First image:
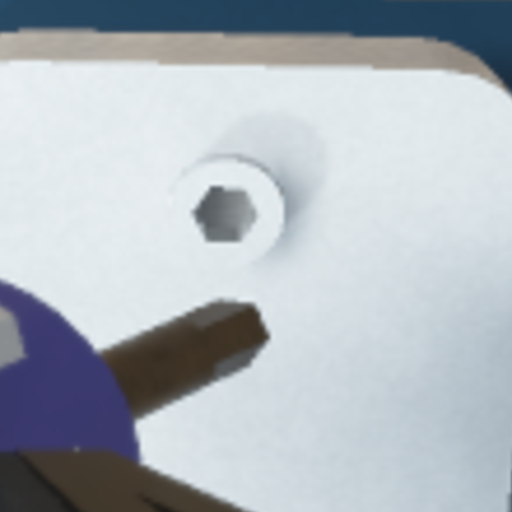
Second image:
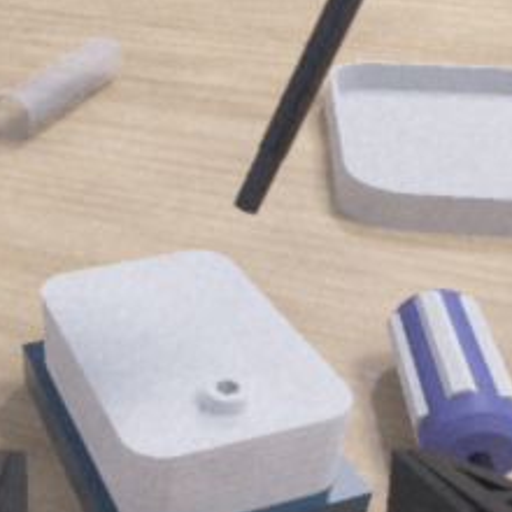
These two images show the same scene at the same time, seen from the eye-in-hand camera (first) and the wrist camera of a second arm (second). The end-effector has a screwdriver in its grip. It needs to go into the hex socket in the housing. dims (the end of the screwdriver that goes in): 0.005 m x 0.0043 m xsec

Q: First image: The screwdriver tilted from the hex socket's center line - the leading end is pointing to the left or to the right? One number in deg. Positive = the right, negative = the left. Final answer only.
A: 22
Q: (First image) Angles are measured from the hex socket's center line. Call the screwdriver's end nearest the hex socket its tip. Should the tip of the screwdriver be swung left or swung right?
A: It should be swung left.
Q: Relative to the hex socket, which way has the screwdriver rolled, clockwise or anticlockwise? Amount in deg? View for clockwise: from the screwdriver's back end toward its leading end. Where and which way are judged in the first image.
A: Clockwise, 1 deg
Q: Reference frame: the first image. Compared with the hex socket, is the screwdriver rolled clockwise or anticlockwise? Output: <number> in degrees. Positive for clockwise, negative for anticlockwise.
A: 1
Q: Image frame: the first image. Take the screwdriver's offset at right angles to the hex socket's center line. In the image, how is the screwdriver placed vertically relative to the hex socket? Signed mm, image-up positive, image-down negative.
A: -1 mm
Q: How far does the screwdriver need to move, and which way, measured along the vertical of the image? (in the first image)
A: 1 mm toward the top
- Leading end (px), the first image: x=235, y=331
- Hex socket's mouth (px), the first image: x=225, y=214
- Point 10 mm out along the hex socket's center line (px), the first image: x=228, y=239
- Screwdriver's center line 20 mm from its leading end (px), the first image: x=117, y=386
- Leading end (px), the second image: x=244, y=209
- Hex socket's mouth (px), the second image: x=227, y=387
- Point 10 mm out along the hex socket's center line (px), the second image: x=232, y=345
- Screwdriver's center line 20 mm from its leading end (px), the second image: x=300, y=92
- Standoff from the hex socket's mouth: 37 mm
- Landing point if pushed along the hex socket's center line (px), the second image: x=225, y=384
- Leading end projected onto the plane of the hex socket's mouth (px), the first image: x=224, y=226
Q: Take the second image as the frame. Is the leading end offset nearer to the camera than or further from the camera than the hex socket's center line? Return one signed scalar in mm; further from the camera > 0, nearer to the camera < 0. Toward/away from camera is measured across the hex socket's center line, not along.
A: 1
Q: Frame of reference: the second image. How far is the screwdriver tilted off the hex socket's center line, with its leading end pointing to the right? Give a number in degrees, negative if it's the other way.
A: -19
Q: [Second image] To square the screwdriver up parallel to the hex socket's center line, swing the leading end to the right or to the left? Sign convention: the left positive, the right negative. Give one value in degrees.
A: -19
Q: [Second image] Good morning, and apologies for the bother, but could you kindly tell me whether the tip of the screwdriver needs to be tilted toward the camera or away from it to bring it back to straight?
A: Away
